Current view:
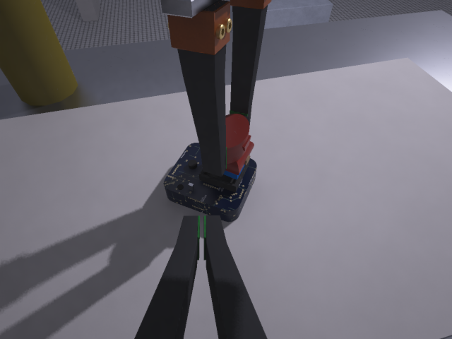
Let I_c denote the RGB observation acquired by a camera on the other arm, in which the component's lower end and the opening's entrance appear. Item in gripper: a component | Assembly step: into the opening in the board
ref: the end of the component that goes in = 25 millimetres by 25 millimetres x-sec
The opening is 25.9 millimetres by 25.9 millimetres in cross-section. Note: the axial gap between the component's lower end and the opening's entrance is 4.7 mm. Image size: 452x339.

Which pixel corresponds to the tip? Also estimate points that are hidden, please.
[229, 163]
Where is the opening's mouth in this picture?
[224, 166]
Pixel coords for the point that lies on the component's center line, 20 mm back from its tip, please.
[229, 147]
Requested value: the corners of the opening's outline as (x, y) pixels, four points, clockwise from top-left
[216, 151], [245, 159], [233, 183], [203, 173]
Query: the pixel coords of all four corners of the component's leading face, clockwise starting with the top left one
[222, 147], [248, 157], [236, 179], [209, 168]
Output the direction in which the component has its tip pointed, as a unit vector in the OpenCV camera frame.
[-0.01, 0.59, 0.81]
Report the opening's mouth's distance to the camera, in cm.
23.3 cm
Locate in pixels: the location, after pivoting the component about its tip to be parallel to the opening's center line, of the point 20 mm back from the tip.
[229, 145]
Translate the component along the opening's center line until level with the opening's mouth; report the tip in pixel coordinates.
[229, 166]
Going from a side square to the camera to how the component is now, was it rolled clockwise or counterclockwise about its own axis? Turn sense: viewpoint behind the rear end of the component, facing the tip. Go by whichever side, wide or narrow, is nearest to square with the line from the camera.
clockwise
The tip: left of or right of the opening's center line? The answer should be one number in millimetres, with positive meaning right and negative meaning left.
3
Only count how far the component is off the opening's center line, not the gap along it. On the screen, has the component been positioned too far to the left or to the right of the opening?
It has been positioned too far to the right.
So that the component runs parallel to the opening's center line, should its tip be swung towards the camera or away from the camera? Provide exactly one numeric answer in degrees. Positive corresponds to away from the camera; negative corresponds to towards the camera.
-4
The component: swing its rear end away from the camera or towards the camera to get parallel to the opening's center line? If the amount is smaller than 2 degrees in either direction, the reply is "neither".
away
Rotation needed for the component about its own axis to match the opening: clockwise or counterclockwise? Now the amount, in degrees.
3 degrees counterclockwise
